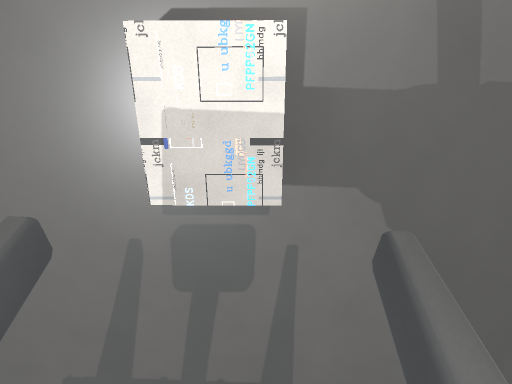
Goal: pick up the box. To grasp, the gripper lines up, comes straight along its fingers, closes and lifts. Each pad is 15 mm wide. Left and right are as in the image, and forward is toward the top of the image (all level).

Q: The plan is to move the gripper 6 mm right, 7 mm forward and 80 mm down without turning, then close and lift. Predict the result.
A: A finger hits the box on the way in.
